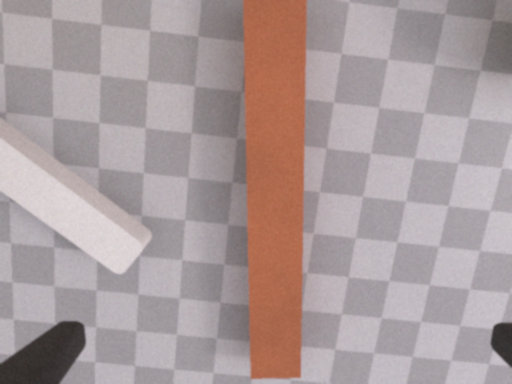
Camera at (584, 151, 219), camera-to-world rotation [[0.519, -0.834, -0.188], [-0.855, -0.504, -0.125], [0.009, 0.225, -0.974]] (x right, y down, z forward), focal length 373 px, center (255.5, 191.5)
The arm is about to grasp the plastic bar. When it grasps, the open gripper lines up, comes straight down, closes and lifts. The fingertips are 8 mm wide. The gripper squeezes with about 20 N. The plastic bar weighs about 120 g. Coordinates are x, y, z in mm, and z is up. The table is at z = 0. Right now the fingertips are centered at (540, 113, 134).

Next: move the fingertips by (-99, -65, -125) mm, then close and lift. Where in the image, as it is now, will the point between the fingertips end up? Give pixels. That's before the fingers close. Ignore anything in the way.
(274, 380)

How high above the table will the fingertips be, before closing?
8 mm

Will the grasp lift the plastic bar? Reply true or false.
false
